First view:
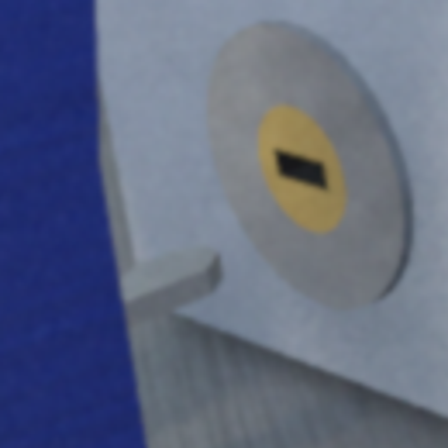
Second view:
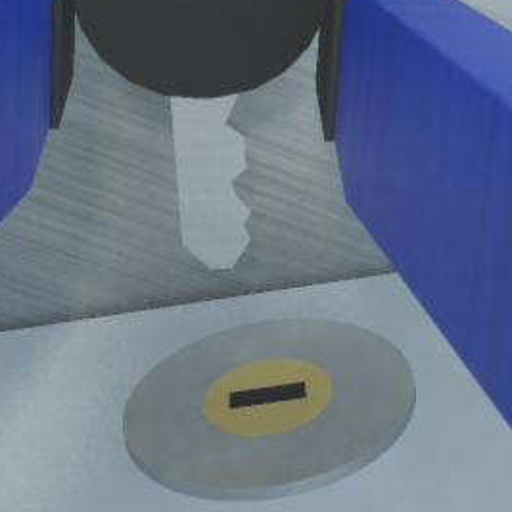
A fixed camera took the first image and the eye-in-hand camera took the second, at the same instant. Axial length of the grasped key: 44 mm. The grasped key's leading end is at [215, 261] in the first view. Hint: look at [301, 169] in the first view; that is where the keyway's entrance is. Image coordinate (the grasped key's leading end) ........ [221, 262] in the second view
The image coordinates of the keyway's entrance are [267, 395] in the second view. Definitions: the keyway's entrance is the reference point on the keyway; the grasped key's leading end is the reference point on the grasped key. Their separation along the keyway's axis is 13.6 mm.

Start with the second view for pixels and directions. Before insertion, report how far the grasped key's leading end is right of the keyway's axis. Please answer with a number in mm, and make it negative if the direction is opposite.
-2.3
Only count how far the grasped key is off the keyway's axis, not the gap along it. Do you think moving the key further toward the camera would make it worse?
No
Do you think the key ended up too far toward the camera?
No
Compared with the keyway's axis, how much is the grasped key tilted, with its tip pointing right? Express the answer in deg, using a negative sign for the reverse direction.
-5.3
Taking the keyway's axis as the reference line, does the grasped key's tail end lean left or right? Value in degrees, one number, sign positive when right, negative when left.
5.3
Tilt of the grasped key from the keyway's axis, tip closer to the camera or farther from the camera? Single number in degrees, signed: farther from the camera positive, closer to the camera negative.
0.1
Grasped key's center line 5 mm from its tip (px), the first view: [169, 279]
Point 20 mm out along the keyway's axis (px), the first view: [136, 240]
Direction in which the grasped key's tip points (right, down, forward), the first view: [0.73, -0.32, 0.60]
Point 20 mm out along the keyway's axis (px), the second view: [237, 220]
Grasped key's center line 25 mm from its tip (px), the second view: [204, 31]
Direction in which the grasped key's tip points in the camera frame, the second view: [0.06, 0.96, 0.27]
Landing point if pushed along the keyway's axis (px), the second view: [241, 377]
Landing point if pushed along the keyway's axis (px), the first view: [324, 212]
